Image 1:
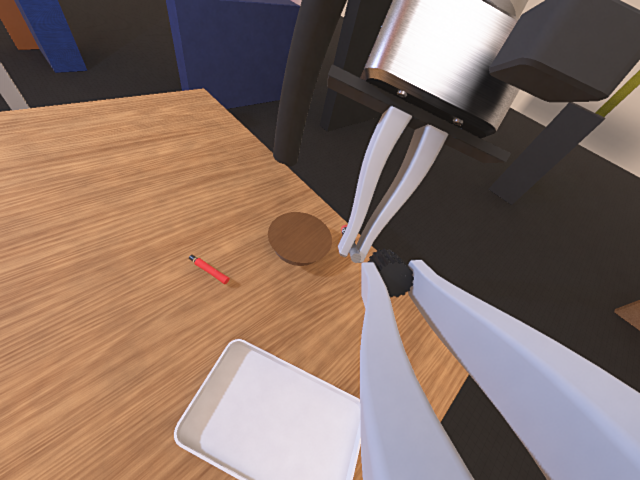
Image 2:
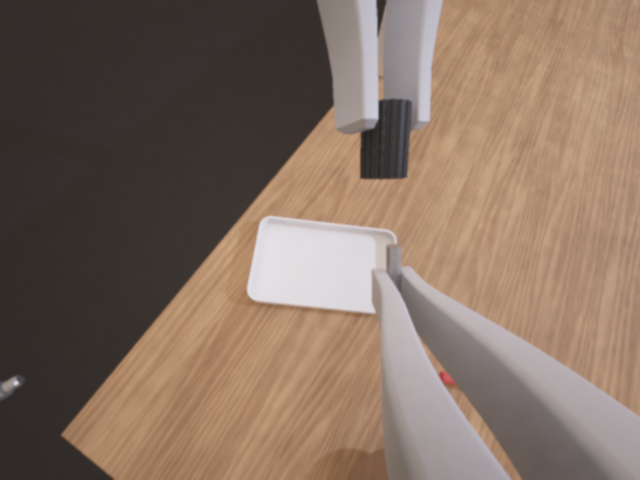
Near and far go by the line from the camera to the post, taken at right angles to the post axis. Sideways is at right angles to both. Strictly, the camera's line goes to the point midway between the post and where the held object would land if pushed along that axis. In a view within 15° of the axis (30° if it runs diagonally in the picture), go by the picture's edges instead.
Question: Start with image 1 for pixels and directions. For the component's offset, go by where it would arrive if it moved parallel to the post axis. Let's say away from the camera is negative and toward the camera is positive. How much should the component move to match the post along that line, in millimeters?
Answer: -1.6 mm
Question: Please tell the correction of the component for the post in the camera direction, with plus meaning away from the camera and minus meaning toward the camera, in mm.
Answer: +1.6 mm
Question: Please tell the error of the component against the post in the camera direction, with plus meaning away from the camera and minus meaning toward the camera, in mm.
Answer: -1.6 mm
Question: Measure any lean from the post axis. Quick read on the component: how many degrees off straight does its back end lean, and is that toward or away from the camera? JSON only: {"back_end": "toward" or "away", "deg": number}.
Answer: {"back_end": "toward", "deg": 3}
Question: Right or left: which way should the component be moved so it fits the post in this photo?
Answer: left
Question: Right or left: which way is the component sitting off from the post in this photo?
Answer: right
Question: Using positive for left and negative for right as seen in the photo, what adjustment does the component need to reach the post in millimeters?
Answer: +12.0 mm
